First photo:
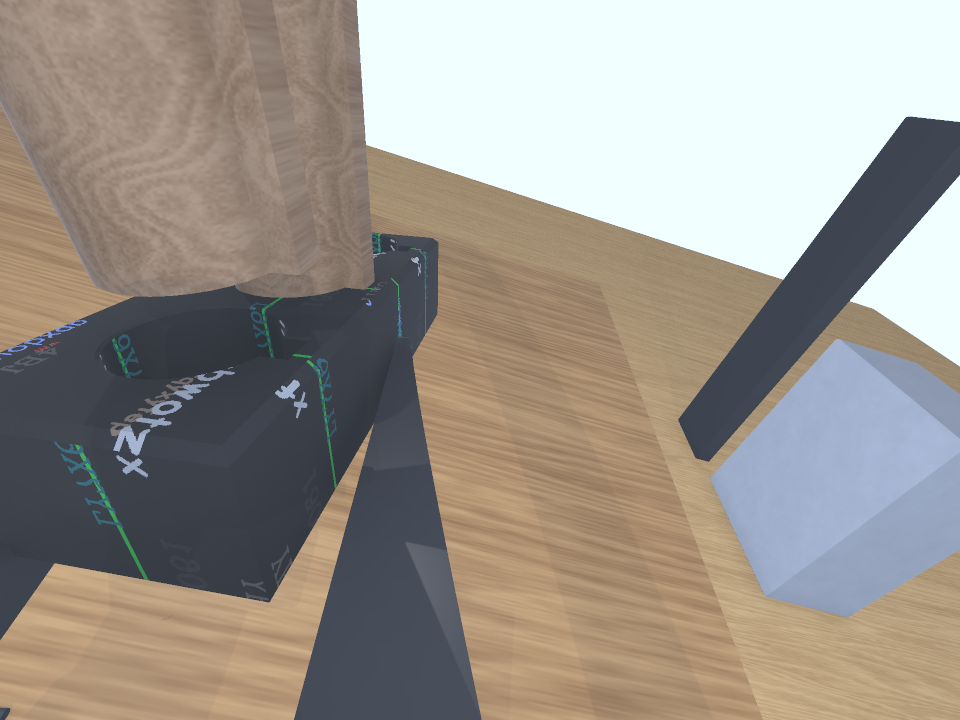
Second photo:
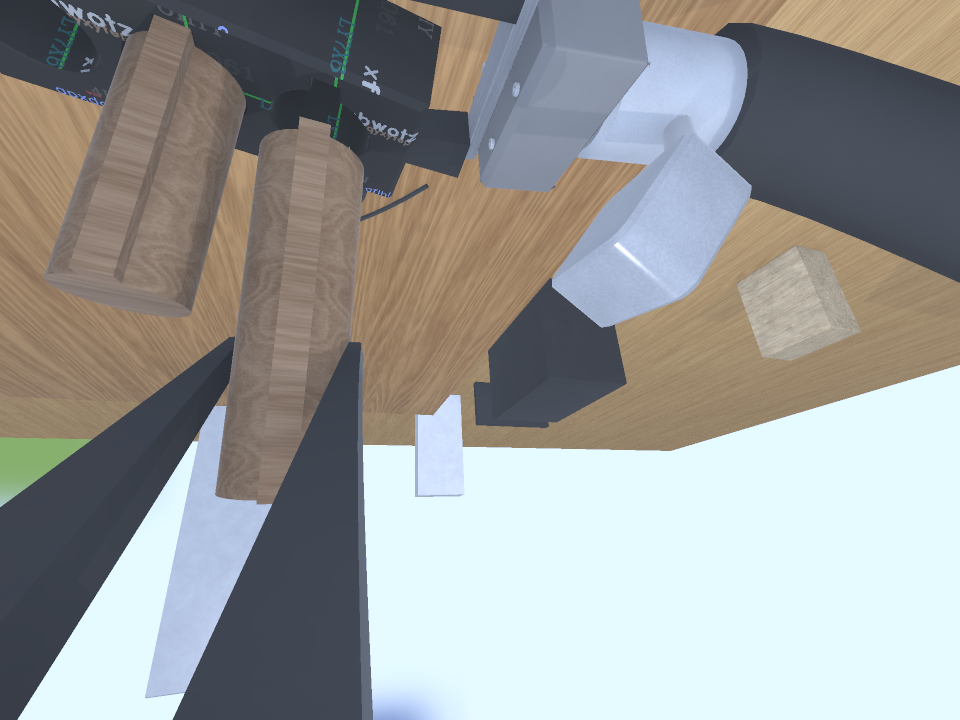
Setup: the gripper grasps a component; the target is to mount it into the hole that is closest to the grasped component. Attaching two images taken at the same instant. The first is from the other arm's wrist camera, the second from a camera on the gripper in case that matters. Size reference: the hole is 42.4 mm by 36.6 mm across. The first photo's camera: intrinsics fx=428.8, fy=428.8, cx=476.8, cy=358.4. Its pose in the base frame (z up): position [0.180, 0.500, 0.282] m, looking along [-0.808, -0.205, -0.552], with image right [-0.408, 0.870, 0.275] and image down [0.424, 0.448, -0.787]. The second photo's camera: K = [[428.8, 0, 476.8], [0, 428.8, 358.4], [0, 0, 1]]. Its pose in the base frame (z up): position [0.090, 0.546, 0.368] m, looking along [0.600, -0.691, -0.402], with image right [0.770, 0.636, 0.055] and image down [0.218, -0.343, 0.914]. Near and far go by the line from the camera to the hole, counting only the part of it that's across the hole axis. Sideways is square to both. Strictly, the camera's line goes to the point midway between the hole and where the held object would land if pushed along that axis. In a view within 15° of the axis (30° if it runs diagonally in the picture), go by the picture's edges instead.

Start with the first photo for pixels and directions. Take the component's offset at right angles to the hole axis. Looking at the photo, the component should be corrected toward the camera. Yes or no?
No
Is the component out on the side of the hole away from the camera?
No
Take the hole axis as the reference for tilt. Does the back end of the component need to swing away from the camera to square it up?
Yes
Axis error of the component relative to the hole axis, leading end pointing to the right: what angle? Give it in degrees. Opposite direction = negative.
4
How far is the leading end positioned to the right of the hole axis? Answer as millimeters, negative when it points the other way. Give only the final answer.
4.2
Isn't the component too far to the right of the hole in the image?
Yes
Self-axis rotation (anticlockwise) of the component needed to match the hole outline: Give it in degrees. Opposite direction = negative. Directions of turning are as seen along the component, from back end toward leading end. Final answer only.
-1
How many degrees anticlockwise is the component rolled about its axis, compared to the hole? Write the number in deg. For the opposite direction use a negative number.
1
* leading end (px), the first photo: (200,258)
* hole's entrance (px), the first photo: (199,336)
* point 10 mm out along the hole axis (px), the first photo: (187,295)
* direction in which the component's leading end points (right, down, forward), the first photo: [-0.02, 0.83, 0.56]
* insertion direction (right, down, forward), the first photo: [-0.05, 0.87, 0.49]
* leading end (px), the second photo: (313,163)
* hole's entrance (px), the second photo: (321,129)
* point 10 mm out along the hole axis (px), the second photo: (316,151)
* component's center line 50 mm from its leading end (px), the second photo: (300,291)
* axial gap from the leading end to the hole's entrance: 18.9 mm
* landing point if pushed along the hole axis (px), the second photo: (323,120)
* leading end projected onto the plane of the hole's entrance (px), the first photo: (222,339)
